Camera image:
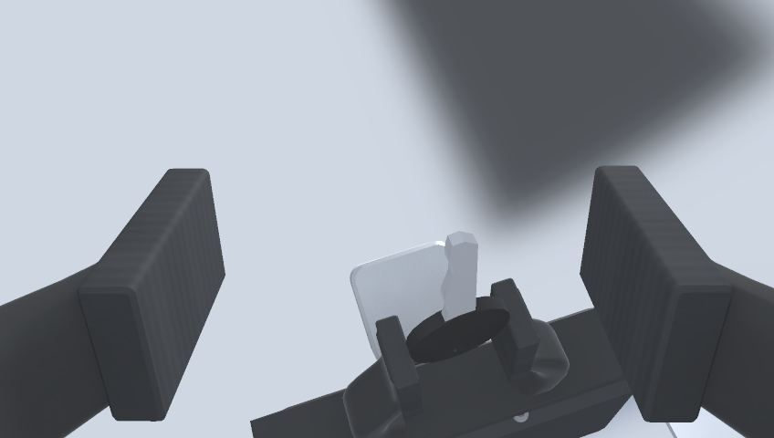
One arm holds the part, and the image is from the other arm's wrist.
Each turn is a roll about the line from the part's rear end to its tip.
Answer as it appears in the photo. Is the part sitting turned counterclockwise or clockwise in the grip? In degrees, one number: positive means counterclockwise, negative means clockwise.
3
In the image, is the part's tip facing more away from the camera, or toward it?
Toward
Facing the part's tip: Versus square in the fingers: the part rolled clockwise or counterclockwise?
Counterclockwise
